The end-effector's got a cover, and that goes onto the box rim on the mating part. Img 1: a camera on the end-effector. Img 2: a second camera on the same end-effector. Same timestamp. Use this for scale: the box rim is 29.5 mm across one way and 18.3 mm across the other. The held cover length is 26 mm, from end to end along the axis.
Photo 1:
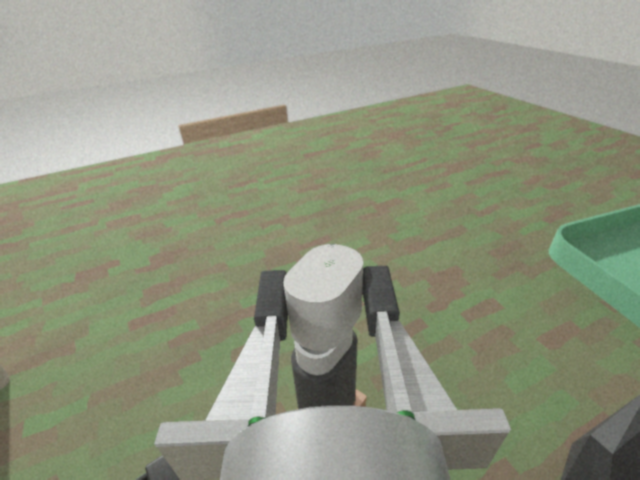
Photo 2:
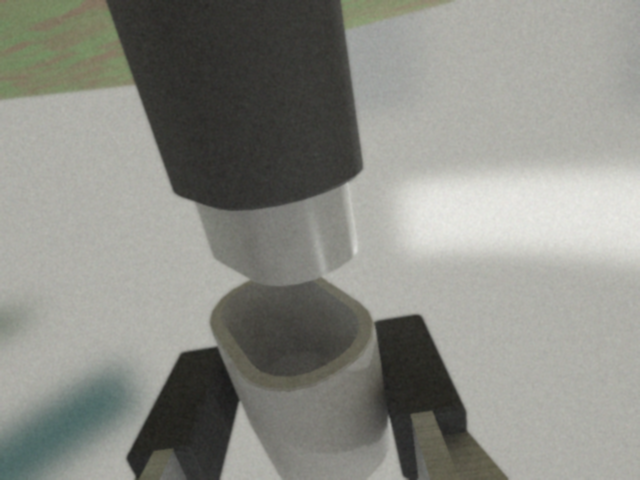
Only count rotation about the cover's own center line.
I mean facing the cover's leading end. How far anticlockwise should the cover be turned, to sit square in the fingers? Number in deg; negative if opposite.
-32
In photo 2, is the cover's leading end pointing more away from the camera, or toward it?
toward
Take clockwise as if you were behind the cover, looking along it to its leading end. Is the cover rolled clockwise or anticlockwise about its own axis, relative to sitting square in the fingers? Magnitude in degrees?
32° clockwise
